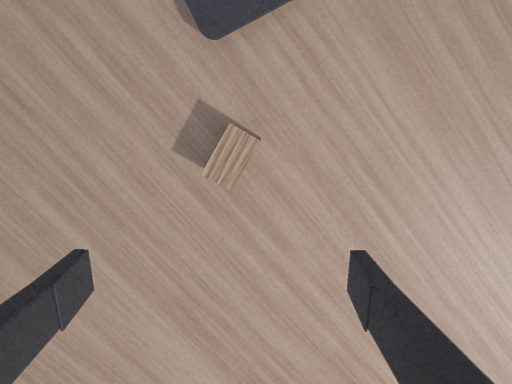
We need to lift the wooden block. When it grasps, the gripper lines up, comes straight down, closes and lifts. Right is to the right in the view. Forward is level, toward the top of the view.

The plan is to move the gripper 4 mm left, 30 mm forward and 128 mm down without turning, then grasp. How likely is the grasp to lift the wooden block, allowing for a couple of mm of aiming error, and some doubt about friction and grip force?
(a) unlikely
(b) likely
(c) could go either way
a

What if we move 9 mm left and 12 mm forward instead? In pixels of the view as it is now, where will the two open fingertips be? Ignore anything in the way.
[55, 232] and [320, 233]

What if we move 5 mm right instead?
[109, 270] and [365, 270]
